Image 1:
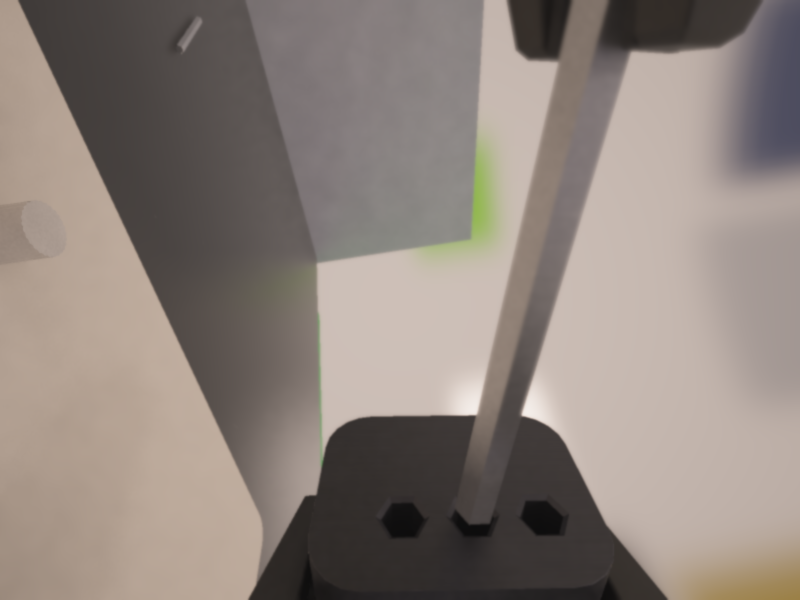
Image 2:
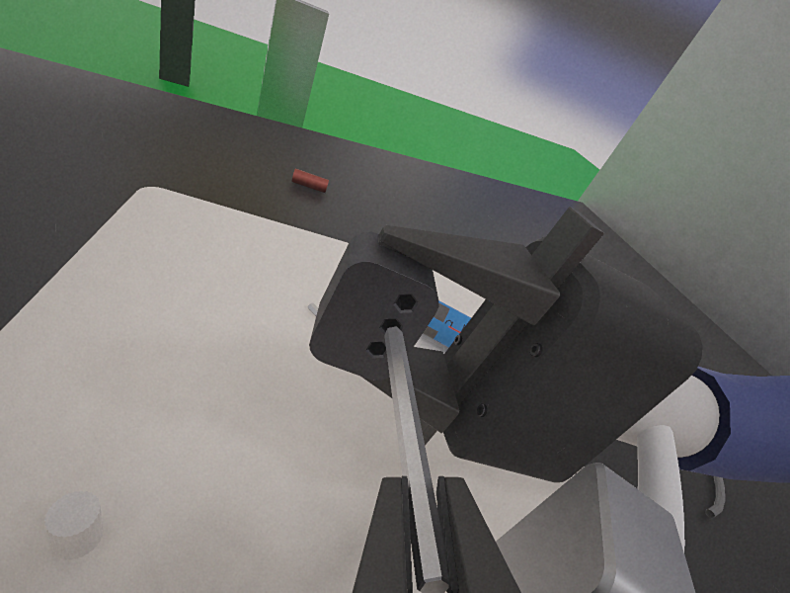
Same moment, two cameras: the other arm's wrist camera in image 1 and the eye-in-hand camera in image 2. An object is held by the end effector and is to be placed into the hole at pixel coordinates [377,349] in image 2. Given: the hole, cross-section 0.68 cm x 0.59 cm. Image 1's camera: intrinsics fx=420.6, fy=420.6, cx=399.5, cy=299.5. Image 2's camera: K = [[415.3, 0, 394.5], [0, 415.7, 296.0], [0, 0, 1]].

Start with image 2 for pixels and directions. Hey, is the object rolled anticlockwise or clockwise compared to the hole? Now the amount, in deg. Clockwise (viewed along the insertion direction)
anticlockwise, 5°

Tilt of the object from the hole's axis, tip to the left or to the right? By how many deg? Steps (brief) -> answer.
Tip at (393, 333)
50 mm back along its center line: (412, 453)
If it were straight, that would be at (396, 463)
The difference has a component of 16.2 px to the right
At about 4.35 px/mm, that's 16.2 / 4.35 = 3.7 mm
Its back end leans asin(3.7 / 50) = 4° that way, so its tip points to the left
=> left, 4°

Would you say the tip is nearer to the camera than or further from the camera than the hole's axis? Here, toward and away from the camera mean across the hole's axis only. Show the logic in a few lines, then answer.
Image 2: tip at (393, 333), hole at (377, 349)
Image 1: tip at (474, 508), hole at (402, 516)
Let g be the gap along the axis, d the offset away from image 2's camera, and s the offset to the right in image 2
s ≈ 5.4 mm
In image 2 it looks -5.6 mm out along the axis: 0.63 g + 0.77 d - 0.02 s = -5.6
In image 1 it looks 1.0 mm out along the axis: 0.6 g - 0.37 d - 0.71 s = 1.0
Solving: g = 2.4 mm, d = -9.1 mm
=> nearer

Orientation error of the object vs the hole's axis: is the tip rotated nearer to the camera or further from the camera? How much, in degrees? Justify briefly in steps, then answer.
If it were straight, the object would be seen about 37° from end-on
It's seen about 34° from end-on
Its back end leans 37 - 34 = 3° nearer to the camera, so its tip points further from the camera
=> further, 3°
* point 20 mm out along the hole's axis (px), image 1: (402, 413)
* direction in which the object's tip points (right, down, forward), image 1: [-0.09, 0.88, 0.46]
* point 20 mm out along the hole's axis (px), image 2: (376, 391)
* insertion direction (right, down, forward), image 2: [-0.02, -0.53, 0.85]
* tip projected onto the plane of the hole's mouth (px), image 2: (393, 328)
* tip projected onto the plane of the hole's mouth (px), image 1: (472, 520)

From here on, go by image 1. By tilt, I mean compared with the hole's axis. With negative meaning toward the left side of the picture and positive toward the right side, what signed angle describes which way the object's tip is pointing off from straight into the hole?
-6°
